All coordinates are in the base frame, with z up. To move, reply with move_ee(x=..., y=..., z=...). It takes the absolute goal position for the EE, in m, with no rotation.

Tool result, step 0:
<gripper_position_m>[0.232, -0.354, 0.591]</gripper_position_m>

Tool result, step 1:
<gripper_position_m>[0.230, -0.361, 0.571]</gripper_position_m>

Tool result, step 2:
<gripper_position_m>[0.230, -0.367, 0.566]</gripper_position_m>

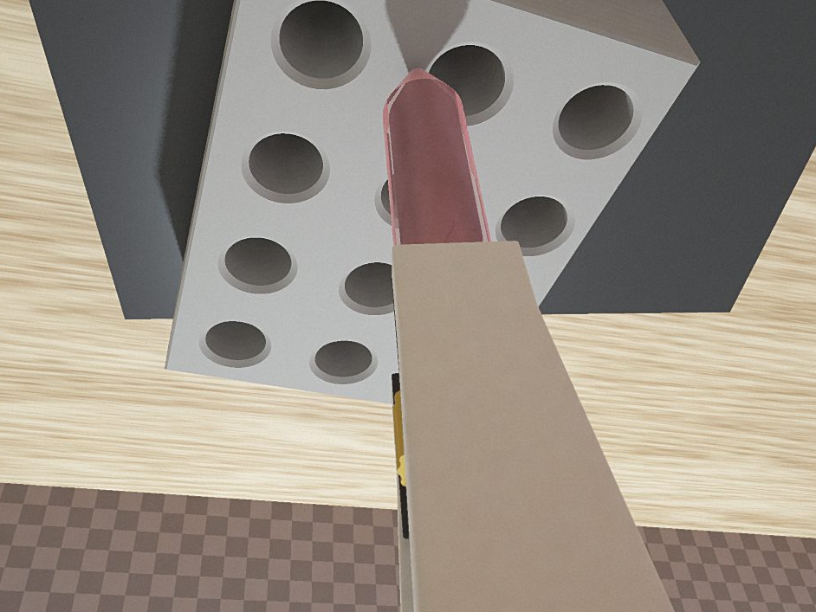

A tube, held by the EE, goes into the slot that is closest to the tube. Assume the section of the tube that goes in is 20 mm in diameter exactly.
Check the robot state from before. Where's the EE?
[0.230, -0.367, 0.566]
